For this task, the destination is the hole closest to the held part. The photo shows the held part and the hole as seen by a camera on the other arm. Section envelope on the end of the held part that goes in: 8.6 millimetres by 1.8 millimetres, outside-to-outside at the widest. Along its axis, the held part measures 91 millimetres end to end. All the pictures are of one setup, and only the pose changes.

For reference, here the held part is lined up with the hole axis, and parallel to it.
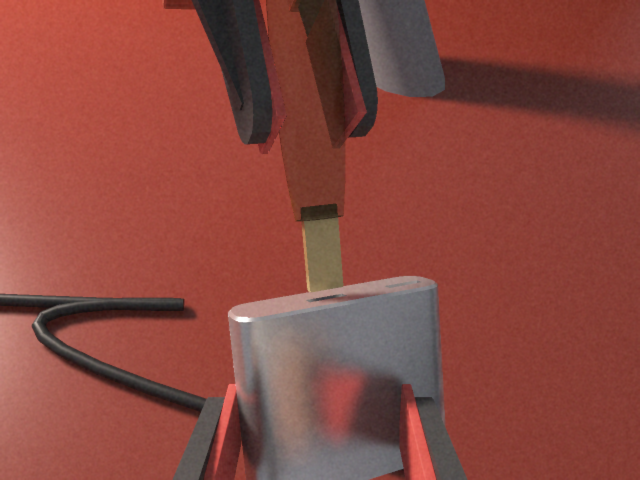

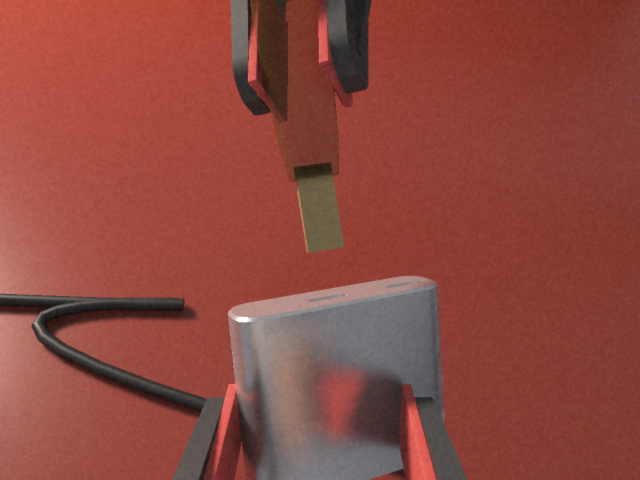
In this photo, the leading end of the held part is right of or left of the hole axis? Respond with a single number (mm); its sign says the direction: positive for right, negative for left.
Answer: 0.8

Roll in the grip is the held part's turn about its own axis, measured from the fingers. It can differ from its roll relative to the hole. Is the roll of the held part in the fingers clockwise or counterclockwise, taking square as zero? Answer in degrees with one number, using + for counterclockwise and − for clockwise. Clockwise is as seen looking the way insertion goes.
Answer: 30

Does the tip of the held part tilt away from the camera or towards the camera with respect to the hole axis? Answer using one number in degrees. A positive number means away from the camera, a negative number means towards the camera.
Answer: -7

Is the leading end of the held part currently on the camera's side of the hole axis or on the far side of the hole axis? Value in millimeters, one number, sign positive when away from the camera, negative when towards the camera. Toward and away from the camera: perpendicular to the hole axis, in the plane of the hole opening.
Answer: -2.0

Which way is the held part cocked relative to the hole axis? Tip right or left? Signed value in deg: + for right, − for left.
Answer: 4

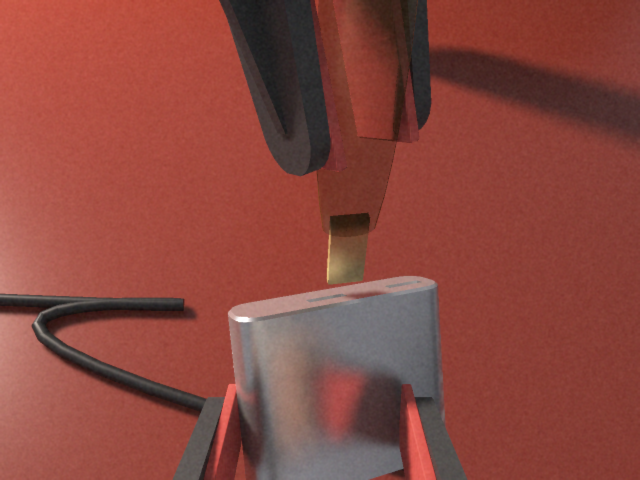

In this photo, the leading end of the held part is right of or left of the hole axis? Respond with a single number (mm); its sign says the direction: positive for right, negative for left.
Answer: 4.8

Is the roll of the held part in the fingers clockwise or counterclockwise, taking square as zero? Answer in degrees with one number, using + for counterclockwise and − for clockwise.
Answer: -25

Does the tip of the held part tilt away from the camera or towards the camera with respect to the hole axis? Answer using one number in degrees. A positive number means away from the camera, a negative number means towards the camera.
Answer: 34

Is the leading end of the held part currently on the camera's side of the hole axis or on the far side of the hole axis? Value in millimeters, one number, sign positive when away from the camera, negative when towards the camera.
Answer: 2.3

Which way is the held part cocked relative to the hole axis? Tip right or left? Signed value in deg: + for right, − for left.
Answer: -6
